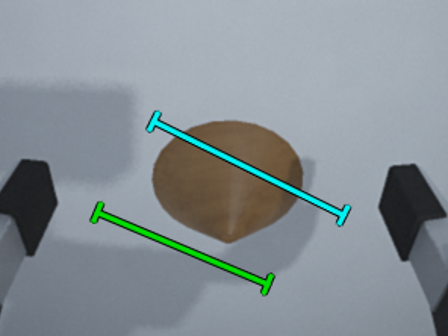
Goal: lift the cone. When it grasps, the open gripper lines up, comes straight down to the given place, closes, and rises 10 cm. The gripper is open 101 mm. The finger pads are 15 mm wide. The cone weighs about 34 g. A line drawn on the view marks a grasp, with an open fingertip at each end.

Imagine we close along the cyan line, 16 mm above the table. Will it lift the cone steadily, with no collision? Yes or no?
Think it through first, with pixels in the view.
Open fingertips: [153, 121] and [343, 215]
Way in: clear.
The fingers overlap it by 7 mm from their tips.
They meet a corner or a slope.
That's too steep for friction to hold.
Answer: No
